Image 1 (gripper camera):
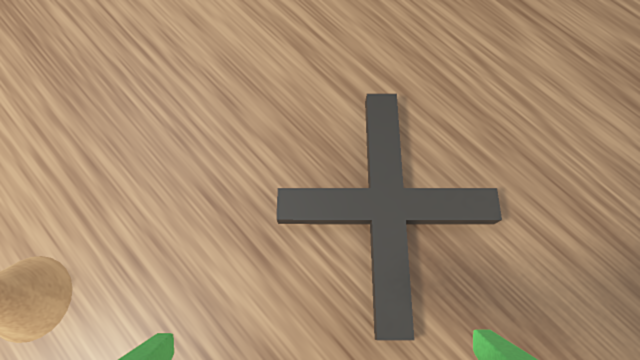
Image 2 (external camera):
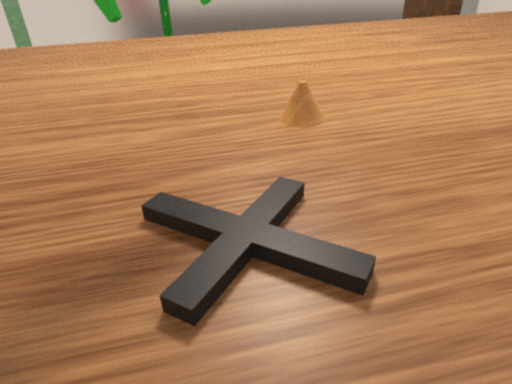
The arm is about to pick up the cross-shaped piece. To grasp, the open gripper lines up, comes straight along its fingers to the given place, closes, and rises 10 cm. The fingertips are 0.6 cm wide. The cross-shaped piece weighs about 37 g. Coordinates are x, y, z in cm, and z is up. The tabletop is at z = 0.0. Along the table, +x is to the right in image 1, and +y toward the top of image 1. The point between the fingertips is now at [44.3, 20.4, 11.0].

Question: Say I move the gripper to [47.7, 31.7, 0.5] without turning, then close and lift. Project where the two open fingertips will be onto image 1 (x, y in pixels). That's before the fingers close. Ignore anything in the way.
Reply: [321, 122] and [442, 120]

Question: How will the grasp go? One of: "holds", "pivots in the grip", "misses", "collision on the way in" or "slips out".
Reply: holds

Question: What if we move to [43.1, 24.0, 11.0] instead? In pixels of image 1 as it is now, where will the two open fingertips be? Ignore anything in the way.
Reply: [145, 195] and [409, 192]

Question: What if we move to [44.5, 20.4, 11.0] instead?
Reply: [181, 343] and [480, 340]

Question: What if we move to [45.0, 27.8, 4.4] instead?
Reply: [261, 158] and [415, 156]

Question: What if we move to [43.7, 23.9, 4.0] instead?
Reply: [228, 246] and [390, 244]

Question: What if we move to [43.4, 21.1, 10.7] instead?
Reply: [147, 309] and [429, 305]

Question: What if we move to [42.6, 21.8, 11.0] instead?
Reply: [113, 279] and [397, 276]

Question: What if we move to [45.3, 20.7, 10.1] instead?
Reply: [227, 329] and [500, 326]
